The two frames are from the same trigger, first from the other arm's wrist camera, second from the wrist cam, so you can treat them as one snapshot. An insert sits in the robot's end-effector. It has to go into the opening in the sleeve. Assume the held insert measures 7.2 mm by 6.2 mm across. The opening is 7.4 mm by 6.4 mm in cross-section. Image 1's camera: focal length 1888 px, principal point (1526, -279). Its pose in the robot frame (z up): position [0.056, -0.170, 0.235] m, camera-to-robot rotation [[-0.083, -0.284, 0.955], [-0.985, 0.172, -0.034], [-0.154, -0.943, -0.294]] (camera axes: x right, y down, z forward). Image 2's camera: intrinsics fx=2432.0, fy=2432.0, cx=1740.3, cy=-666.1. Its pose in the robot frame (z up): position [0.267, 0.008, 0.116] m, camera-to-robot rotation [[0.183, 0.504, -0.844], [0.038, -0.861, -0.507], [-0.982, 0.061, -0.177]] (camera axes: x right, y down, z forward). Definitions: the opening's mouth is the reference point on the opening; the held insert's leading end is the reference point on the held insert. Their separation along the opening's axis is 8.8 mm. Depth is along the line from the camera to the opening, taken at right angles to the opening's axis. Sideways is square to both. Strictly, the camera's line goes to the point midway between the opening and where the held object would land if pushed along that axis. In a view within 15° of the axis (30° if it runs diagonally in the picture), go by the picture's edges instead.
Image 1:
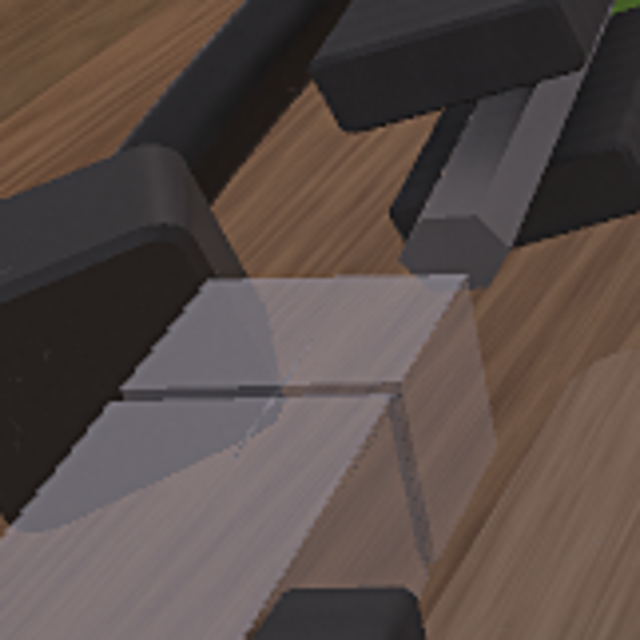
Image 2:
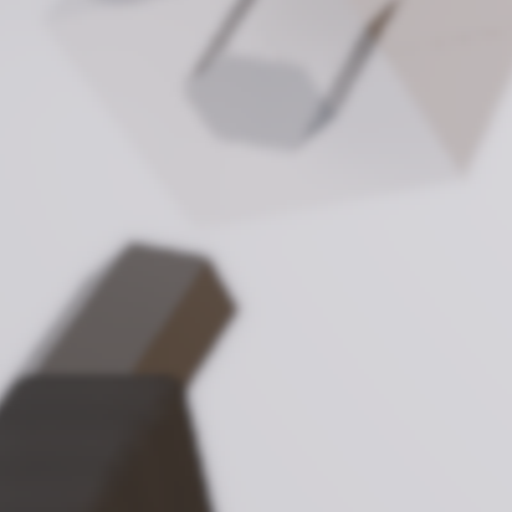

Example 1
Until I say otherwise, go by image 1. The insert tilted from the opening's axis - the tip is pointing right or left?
Right
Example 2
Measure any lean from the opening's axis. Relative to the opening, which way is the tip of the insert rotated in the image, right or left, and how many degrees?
Right, 5 degrees
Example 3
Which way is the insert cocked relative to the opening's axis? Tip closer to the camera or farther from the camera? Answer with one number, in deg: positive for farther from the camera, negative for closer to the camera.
-4
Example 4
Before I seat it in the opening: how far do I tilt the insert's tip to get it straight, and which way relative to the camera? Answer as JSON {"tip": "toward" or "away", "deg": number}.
{"tip": "away", "deg": 4}
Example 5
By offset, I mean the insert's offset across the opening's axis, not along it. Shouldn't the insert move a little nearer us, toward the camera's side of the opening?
No
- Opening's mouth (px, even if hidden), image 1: (357, 366)
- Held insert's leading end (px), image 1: (454, 254)
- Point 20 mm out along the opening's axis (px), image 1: (476, 183)
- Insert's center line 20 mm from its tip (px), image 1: (527, 98)
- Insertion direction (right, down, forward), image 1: [0.12, 0.38, -0.92]
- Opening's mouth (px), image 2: (258, 103)
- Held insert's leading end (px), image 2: (163, 294)
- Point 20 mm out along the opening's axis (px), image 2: (51, 455)
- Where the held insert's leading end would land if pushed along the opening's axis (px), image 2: (246, 150)
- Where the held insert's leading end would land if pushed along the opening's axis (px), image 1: (400, 339)
